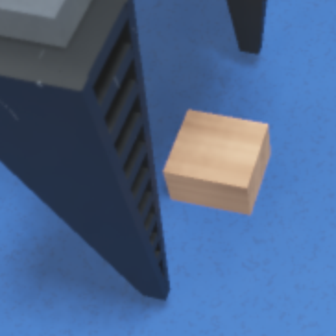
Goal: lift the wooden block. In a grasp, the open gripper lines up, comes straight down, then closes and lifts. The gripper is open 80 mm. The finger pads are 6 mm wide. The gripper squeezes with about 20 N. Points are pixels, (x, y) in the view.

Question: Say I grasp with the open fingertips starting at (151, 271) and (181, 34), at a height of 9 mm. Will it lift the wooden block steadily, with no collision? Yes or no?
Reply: No
